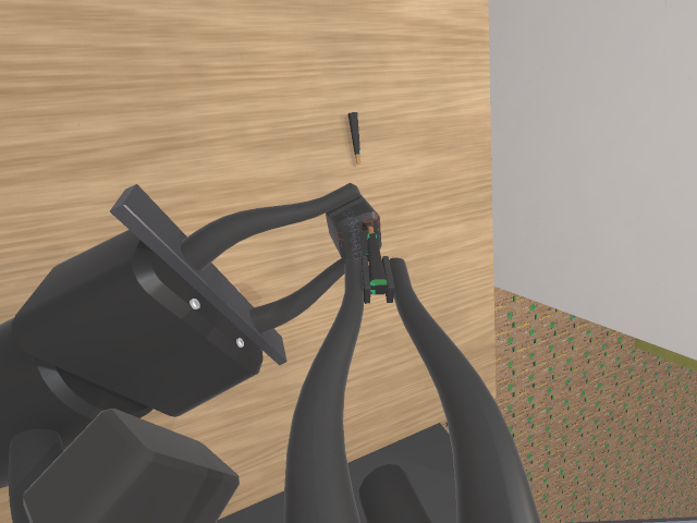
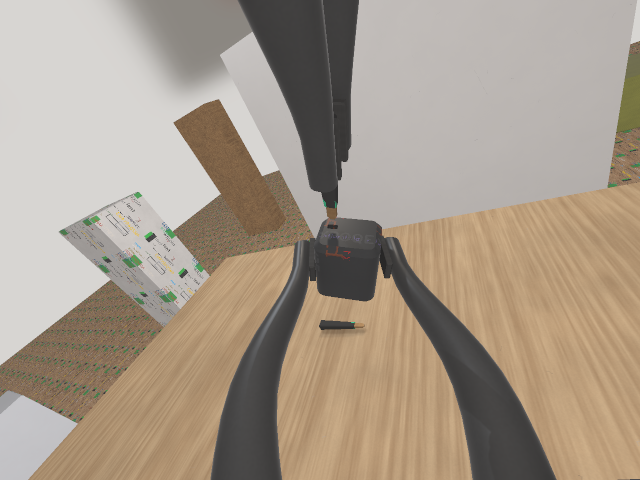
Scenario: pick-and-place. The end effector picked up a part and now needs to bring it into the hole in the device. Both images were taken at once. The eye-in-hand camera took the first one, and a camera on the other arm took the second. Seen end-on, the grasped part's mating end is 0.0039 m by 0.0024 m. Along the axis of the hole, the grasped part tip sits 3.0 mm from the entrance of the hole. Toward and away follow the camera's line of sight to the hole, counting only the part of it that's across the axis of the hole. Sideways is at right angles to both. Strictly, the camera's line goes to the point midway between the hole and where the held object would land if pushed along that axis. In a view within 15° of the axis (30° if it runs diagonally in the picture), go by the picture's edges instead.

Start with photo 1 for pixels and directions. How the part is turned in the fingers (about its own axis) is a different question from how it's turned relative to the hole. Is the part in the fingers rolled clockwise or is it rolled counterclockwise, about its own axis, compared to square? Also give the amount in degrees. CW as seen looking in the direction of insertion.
Hard to tell from this view: somewhere between 16° clockwise and 17° counterclockwise. A closer look or another angle would help.
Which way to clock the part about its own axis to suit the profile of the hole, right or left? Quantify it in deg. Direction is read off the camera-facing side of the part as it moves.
Can't tell exactly from this view: probably between 9° left and 24° right. A closer look or another angle would help.
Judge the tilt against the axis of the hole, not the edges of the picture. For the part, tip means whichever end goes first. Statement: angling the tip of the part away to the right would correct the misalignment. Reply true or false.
false
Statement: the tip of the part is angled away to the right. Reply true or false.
true
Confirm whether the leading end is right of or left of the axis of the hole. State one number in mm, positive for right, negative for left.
1.7
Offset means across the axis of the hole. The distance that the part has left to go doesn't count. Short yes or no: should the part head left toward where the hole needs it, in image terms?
Yes
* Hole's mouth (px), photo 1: [364, 226]
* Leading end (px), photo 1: [370, 228]
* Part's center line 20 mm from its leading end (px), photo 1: [373, 252]
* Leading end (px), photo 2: [332, 218]
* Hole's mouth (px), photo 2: [332, 226]
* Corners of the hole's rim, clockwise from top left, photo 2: [328, 224], [338, 225], [337, 229], [326, 228]
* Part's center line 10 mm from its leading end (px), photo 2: [330, 201]
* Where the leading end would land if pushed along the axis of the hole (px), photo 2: [332, 224]
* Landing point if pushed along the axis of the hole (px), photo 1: [368, 225]
